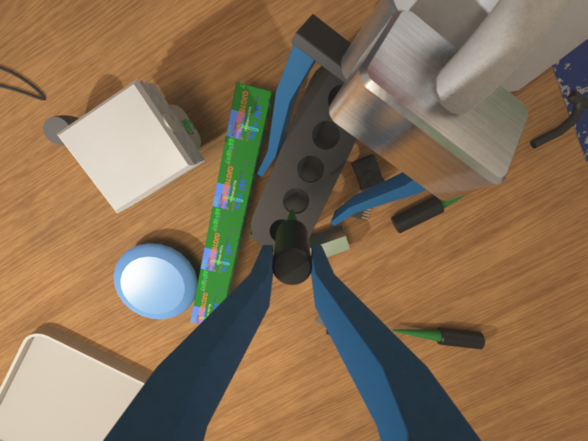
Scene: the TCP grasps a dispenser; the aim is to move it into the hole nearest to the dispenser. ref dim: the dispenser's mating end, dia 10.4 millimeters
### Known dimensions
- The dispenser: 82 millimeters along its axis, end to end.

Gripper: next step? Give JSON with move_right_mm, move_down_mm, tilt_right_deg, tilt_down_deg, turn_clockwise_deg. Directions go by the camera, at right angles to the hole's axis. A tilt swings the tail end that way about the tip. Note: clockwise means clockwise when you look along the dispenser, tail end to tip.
{"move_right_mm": 2.8, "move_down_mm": 0.0, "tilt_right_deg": 0, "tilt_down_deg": 0, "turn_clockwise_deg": 0}
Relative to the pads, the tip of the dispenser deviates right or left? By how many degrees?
0 deg
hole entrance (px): x=296, y=201
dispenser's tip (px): x=292, y=211
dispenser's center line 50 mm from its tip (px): x=292, y=239
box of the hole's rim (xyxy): [282, 188, 309, 213]
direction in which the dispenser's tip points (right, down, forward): [0.00, -0.28, 0.96]
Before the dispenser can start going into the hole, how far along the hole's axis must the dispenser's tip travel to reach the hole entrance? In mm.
Hard to tell from nearly end-on: about 14 to 38 mm. A look from the side would help.
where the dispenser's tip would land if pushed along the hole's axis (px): x=292, y=201
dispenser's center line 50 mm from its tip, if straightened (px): x=291, y=239
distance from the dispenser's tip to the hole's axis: 2.8 mm
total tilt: 0 deg
